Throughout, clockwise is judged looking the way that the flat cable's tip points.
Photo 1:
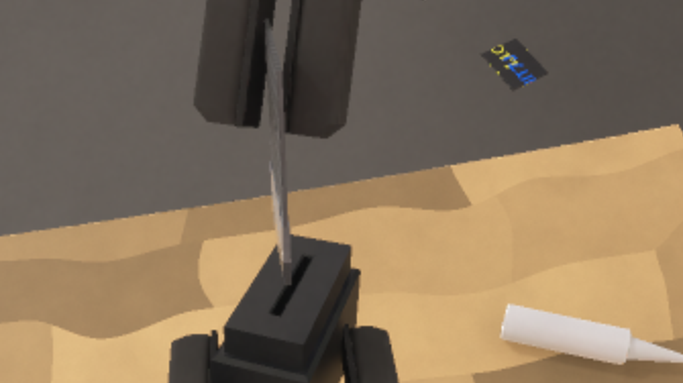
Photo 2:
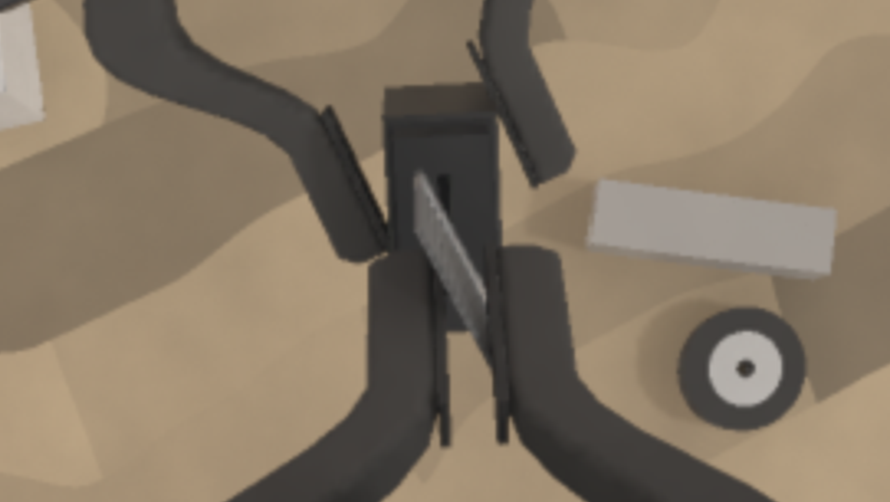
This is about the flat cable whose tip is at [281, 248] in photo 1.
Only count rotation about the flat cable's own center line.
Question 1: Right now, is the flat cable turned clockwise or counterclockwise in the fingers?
counterclockwise
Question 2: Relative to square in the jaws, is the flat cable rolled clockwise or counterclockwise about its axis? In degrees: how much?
counterclockwise, 25°
